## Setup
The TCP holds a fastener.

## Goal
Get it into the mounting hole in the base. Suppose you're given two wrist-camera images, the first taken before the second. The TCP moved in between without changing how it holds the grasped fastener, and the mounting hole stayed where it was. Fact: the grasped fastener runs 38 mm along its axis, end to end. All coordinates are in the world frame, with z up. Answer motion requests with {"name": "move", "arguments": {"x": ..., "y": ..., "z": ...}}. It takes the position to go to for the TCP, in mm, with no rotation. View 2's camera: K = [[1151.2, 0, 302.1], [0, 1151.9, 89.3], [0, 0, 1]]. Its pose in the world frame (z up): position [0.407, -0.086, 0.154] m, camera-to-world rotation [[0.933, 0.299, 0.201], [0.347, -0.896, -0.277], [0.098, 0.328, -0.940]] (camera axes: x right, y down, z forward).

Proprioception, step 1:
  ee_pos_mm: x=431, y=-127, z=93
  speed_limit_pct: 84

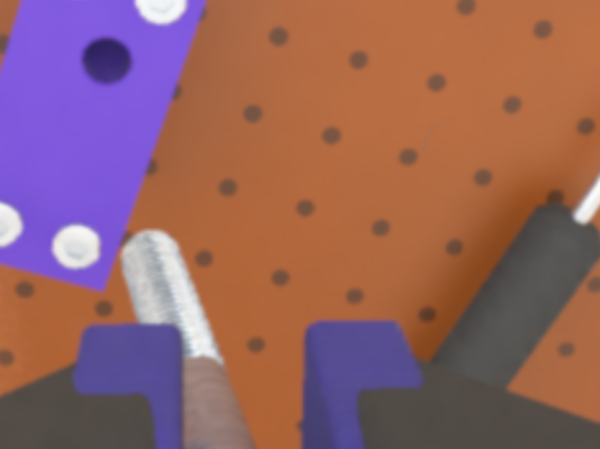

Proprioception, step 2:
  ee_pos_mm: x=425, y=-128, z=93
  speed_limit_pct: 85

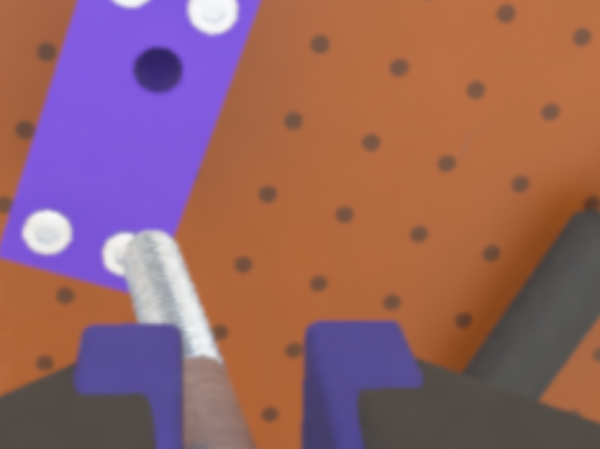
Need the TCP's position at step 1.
x=431, y=-127, z=93
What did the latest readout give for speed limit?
85%
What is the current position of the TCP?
x=425, y=-128, z=93
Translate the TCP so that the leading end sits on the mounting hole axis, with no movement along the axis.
{"name": "move", "arguments": {"x": 424, "y": -125, "z": 93}}
